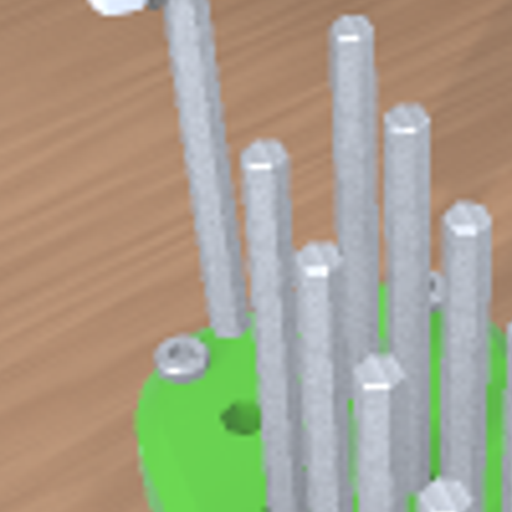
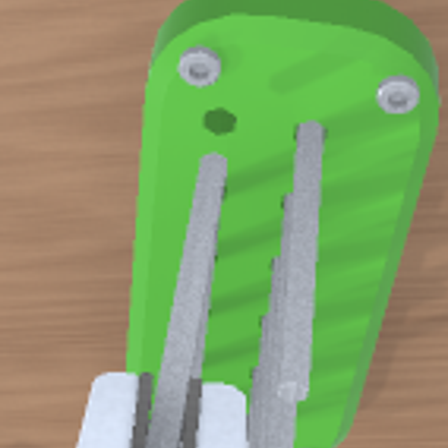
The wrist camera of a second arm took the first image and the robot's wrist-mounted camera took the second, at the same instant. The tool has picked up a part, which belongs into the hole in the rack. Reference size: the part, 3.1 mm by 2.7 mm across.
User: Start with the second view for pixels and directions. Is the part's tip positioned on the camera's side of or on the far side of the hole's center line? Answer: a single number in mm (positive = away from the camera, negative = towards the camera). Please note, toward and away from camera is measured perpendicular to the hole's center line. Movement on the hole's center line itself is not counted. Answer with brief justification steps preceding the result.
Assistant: The second view: tip at (214, 162), hole at (219, 121)
The first view: tip at (230, 327), hole at (244, 417)
Let g be the gap along the axis, d the offset away from the second view's camera, and s the offset to the right in the second view
s ≈ 0.0 mm
In the second view it looks 4.1 mm out along the axis: 0.65 g + 0.76 d = 4.1
In the first view it looks 6.8 mm out along the axis: 0.68 g - 0.71 d + 0.19 s = 6.8
Solving: g = 8.3 mm, d = -1.7 mm
So: -1.7
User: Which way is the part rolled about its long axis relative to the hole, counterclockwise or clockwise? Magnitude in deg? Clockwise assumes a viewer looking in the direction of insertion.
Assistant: Unclear from this view: somewhere between 4 degrees clockwise and 29 degrees counterclockwise. A closer look or another angle would help.
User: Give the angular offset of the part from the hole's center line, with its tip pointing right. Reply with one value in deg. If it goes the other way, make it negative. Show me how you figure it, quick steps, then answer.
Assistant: Tip at (214, 162)
30 mm back along its center line: (173, 388)
If it were straight, that would be at (185, 394)
The difference has a component of 12.5 px left
At about 11.44 px/mm, that's 12.5 / 11.44 = 1.1 mm
Its tail end leans asin(1.1 / 30) = 2° that way, so its tip points right
So: +2
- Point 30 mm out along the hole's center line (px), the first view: (219, 120)
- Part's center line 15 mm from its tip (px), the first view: (209, 177)
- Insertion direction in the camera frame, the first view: [0.00, 0.66, 0.75]
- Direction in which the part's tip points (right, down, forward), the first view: [0.04, 0.66, 0.75]
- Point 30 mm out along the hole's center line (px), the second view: (192, 336)
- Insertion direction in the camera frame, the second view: [0.06, -0.79, 0.62]
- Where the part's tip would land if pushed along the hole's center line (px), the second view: (221, 109)
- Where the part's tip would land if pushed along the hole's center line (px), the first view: (237, 402)
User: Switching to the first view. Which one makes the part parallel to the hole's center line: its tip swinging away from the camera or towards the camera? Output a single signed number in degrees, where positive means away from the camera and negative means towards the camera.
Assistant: 0
